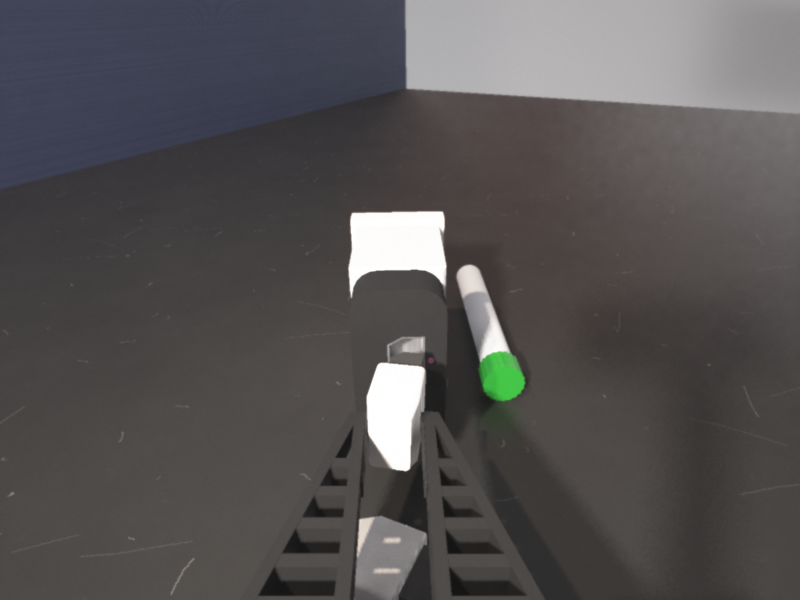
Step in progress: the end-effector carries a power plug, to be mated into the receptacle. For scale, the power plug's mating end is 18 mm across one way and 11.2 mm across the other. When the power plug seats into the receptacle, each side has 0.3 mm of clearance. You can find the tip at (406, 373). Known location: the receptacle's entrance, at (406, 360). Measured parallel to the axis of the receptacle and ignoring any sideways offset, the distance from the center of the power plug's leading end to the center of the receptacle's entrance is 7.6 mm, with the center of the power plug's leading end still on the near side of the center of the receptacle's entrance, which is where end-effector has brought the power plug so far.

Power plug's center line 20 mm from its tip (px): (397, 411)
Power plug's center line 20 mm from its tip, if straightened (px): (407, 412)

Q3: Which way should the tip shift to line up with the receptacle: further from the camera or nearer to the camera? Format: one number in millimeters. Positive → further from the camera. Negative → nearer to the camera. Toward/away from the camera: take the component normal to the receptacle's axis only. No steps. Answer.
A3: 0

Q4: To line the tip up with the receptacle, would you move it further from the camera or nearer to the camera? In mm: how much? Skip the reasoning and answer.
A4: 0 mm

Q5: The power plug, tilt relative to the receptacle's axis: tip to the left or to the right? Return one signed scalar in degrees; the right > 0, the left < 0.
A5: +9

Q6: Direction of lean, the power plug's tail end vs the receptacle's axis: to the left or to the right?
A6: Left
